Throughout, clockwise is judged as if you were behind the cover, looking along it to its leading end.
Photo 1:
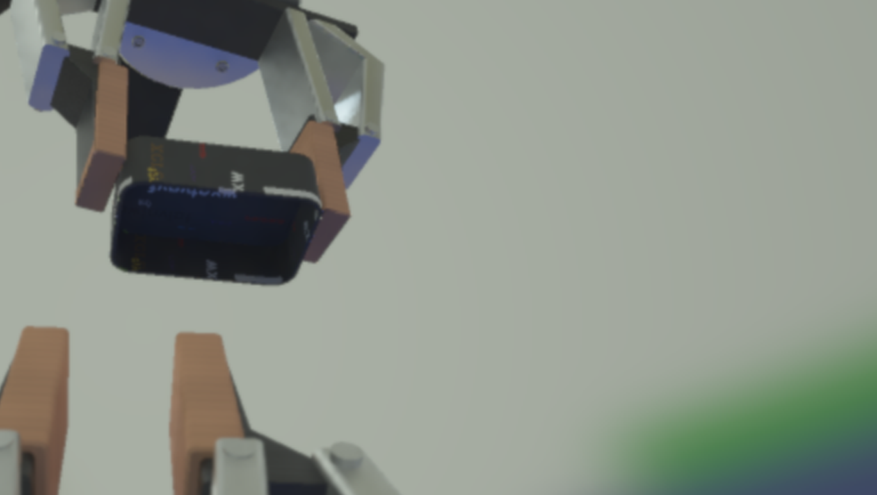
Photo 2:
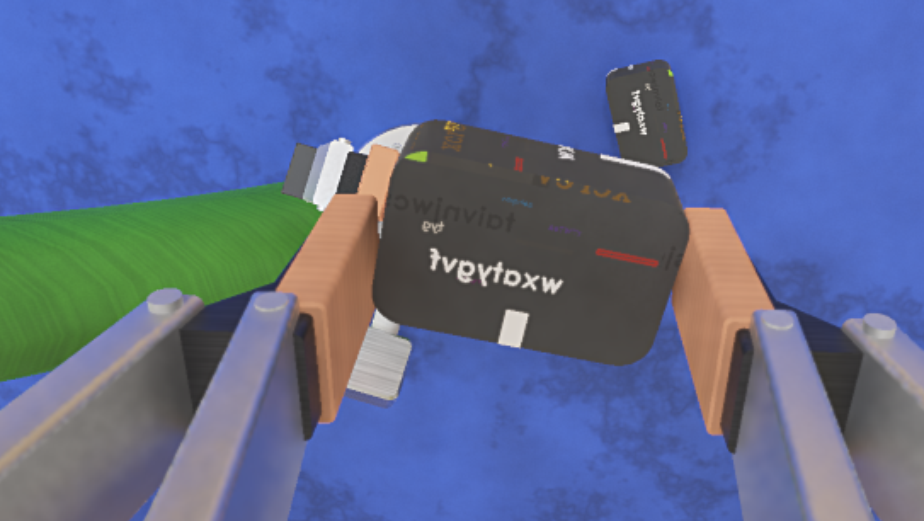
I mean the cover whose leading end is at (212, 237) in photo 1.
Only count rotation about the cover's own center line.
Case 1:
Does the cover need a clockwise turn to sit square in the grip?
No
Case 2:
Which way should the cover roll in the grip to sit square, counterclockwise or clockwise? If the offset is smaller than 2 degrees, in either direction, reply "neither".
Counterclockwise
